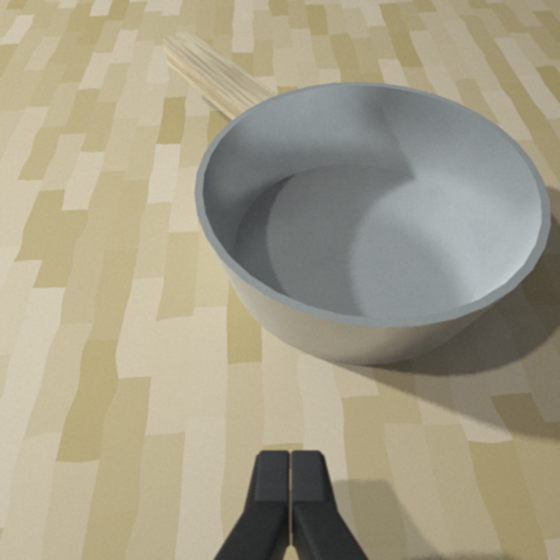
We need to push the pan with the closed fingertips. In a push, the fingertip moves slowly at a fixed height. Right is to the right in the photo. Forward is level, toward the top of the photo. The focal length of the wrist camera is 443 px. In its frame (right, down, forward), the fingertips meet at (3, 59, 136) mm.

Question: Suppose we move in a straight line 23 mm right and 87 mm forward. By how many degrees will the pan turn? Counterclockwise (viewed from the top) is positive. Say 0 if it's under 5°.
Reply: 0

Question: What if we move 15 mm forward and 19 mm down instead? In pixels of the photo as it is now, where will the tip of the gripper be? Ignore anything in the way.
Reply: (289, 440)

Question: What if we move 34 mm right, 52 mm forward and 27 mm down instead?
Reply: (368, 356)

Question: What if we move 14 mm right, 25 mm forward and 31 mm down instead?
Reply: (323, 424)

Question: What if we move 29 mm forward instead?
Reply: (289, 383)
